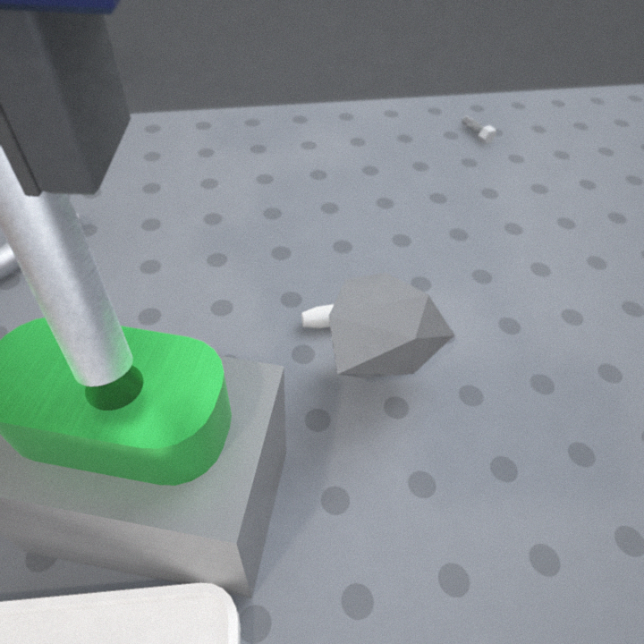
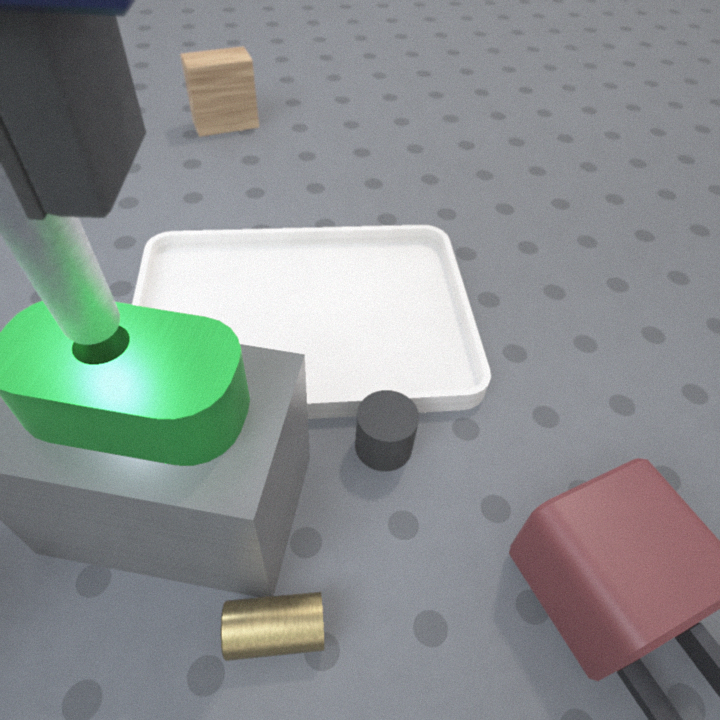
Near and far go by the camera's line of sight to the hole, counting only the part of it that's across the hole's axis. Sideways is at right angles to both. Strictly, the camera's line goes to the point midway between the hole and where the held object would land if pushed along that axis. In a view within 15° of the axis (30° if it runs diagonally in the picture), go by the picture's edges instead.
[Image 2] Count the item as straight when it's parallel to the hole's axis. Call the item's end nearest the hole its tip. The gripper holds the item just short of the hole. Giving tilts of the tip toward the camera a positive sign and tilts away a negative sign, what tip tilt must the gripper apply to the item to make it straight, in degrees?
+15°
